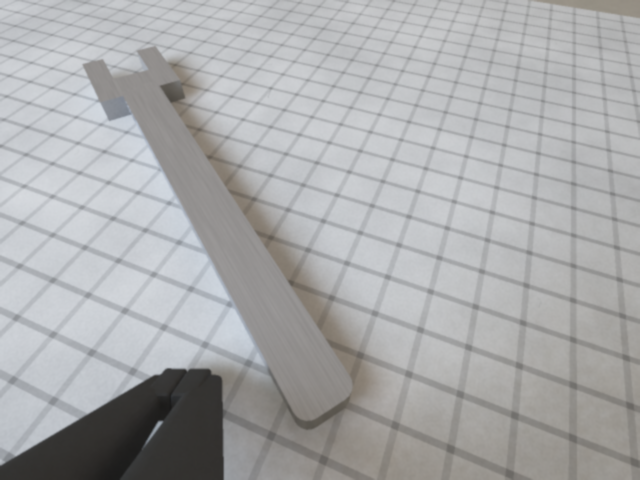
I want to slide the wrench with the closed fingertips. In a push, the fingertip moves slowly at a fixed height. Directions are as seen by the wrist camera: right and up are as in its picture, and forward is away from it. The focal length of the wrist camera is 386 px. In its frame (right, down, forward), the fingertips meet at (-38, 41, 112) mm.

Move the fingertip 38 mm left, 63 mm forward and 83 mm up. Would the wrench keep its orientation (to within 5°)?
Yes
